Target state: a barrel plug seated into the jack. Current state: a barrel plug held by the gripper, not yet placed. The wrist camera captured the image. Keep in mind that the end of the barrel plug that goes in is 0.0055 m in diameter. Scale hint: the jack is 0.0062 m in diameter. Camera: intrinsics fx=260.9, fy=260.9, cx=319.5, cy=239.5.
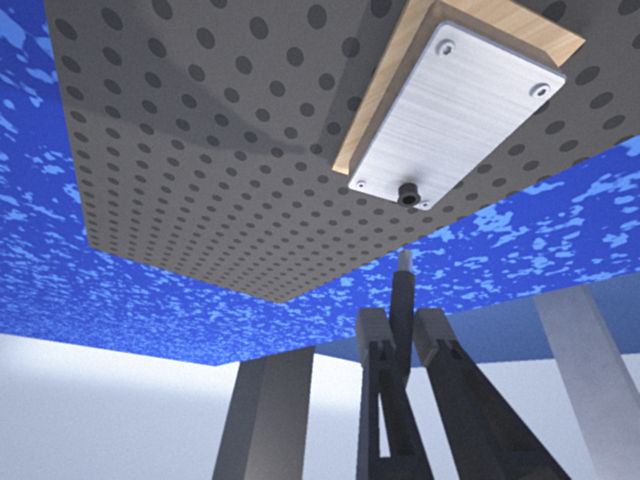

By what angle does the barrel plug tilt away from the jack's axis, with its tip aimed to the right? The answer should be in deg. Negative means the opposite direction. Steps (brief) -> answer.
Tip at (406, 251)
30 mm back along its center line: (400, 323)
If it were straight, that would be at (413, 324)
The difference has a component of 12.5 px to the left
At about 2.93 px/mm, that's 12.5 / 2.93 = 4.3 mm
Its tail end leans asin(4.3 / 30) = 8° that way, so its tip points to the right
So: 8

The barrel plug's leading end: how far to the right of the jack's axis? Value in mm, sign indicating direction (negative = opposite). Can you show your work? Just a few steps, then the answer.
Tip at (406, 251), jack at (408, 200)
Gap along the axis ≈ 26.7 mm
Pushed straight in, it lands at (401, 202)
Its miss has a component of 7.8 px to the left
Scale that way ≈ 2.26 px/mm
Offset = 7.8 / 2.26 = 3.5 mm
So: -3.5
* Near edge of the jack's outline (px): (408, 195)
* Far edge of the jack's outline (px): (409, 204)
